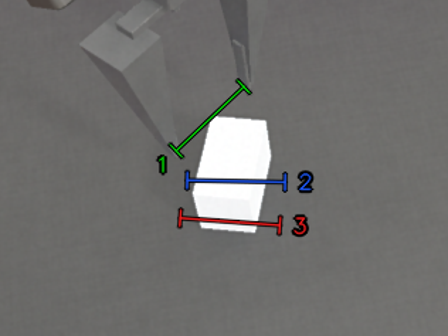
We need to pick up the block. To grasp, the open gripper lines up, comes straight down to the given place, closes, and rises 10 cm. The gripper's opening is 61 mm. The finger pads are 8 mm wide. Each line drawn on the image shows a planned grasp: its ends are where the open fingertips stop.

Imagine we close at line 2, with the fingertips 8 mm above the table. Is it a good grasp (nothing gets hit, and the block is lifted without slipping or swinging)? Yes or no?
Yes
